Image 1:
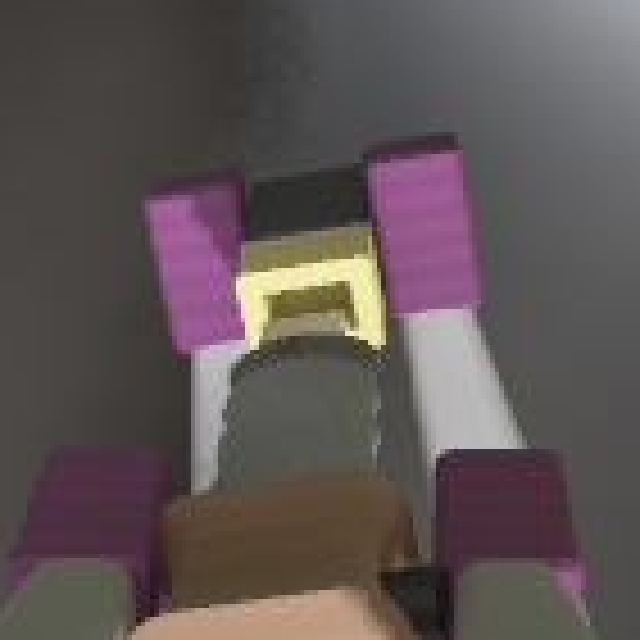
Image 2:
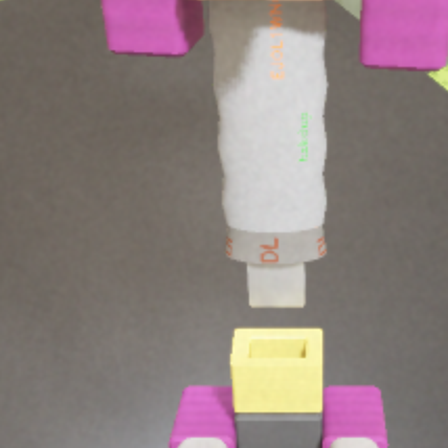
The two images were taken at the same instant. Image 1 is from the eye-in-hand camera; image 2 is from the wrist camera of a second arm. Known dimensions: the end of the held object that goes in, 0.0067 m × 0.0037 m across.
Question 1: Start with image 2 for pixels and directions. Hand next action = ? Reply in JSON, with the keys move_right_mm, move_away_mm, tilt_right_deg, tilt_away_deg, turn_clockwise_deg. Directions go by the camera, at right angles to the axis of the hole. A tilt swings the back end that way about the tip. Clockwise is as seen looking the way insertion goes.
{"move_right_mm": -0.2, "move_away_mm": -0.8, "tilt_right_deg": 0, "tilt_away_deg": -1, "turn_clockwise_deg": 0}

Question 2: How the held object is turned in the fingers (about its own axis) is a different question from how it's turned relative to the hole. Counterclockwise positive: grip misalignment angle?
+10°

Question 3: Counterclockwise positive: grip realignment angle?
-10°
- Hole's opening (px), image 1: [310, 311]
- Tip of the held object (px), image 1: [307, 335]
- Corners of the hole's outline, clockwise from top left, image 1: [262, 295], [348, 281], [357, 327], [272, 341]
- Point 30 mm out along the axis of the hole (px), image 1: [297, 485]
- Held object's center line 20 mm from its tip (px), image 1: [296, 449]
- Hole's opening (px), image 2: [277, 346]
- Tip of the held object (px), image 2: [277, 298]
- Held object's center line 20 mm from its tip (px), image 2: [271, 138]
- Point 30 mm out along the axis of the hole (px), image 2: [270, 111]
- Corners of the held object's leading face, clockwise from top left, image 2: [251, 291], [304, 291], [304, 306], [249, 306]
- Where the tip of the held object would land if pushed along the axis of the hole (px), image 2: [278, 343]
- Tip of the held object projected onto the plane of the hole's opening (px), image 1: [310, 302]
